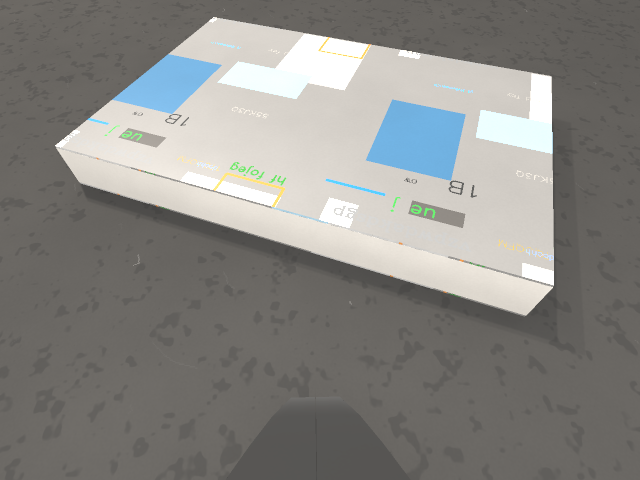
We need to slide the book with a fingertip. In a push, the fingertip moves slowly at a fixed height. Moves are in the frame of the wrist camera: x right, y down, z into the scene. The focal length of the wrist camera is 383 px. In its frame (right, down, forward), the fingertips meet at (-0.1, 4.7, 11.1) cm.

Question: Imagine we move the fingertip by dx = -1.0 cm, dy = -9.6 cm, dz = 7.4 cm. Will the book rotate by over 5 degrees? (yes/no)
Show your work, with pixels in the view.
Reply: The push goes from (315, 403) to (296, 139).
In the view, it goes mostly up.
The center of mass is at (327, 127). Projected to the push's height, it's at (327, 137).
The push's line passes left of the center of mass.
Pushing up, left of the center of mass, turns it clockwise.
Answer: yes
